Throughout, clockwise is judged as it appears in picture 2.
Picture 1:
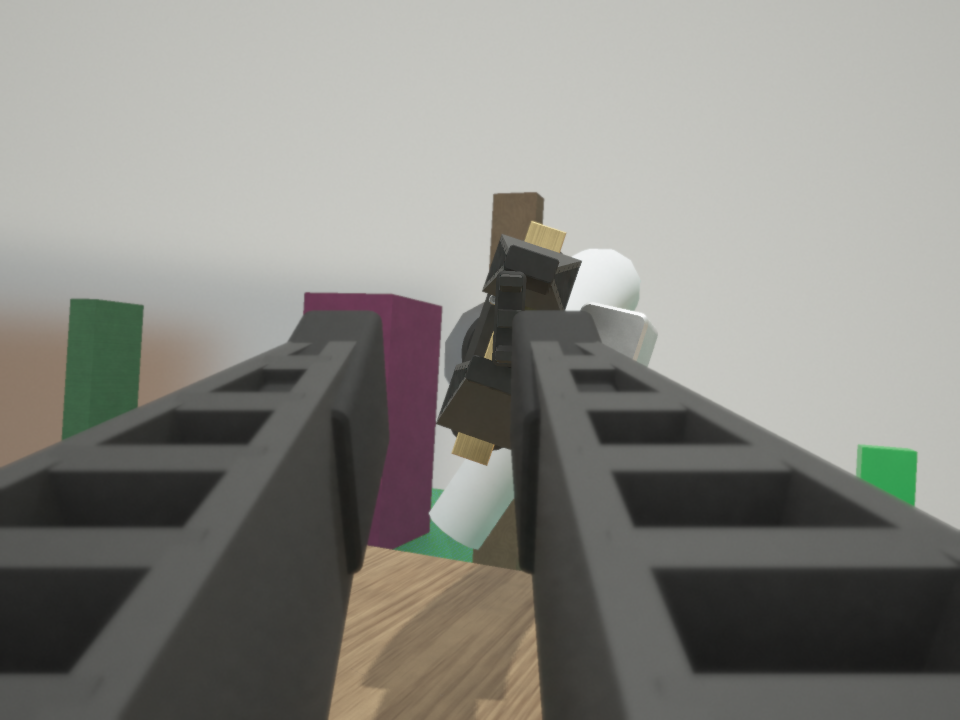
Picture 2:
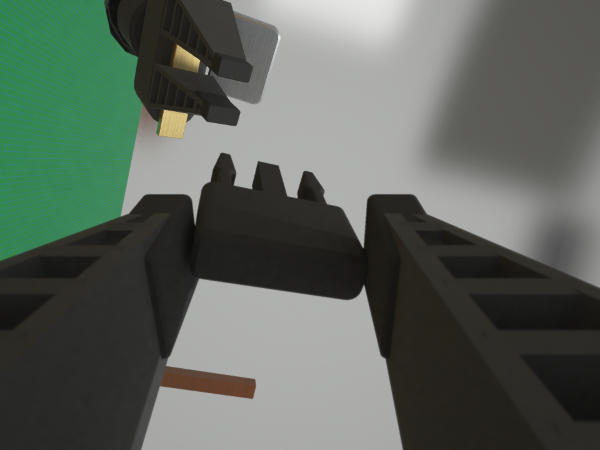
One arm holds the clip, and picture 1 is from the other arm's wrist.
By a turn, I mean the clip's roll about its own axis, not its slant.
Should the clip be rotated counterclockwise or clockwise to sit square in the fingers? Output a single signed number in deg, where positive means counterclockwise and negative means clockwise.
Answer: 16
